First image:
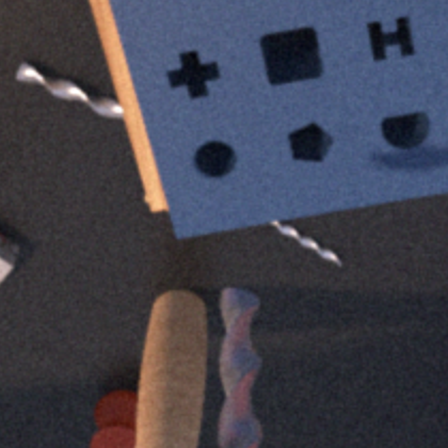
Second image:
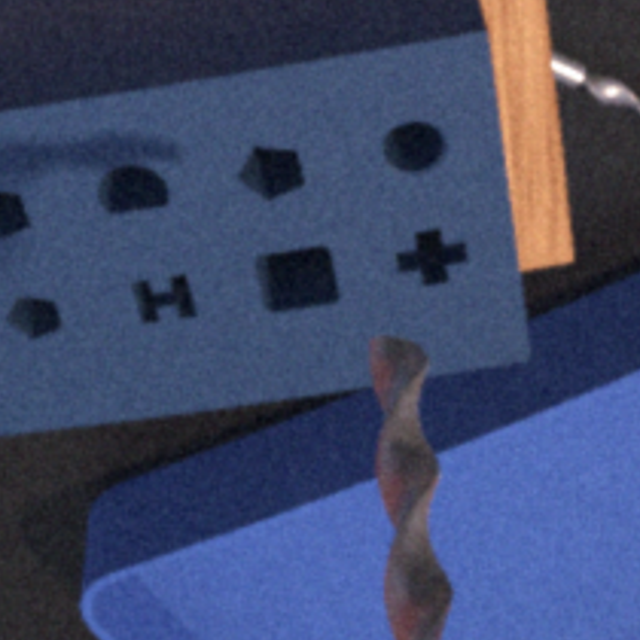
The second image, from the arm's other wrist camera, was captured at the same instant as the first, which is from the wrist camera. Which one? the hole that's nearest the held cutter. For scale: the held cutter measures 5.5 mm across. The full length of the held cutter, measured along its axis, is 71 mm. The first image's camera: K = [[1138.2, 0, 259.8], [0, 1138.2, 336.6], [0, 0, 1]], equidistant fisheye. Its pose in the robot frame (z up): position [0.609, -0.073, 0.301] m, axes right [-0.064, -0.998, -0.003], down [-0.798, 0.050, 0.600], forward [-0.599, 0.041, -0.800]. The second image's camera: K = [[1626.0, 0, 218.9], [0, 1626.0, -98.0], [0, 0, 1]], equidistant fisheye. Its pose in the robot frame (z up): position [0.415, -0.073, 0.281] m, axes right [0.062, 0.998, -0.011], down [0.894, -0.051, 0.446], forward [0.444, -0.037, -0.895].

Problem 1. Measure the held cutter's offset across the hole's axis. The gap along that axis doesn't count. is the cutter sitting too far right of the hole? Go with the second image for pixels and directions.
no
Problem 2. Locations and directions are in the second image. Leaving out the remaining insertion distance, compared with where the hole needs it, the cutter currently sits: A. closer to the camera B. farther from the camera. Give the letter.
A
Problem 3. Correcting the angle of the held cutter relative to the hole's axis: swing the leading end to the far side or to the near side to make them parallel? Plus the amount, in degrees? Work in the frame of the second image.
0°
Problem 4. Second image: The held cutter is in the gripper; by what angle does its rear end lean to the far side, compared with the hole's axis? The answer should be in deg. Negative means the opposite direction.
0
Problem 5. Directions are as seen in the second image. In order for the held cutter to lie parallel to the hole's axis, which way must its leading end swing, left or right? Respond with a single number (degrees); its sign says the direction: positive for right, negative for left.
-1
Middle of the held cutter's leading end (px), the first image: [240, 296]
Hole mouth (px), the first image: [215, 160]
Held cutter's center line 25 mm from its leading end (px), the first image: [240, 412]
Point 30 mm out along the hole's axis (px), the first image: [208, 258]
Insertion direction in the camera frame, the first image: [0.00, -0.60, 0.80]
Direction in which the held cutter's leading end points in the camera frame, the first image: [-0.02, -0.60, 0.80]
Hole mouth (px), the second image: [413, 149]
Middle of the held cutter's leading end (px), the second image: [398, 347]
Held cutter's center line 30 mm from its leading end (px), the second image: [419, 598]
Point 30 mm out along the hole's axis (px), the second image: [440, 327]
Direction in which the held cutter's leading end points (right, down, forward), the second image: [0.03, -0.45, 0.89]
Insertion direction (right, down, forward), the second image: [0.01, -0.45, 0.90]
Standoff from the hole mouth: 35.8 mm
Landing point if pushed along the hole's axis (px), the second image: [372, 129]
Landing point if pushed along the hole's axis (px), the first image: [244, 174]
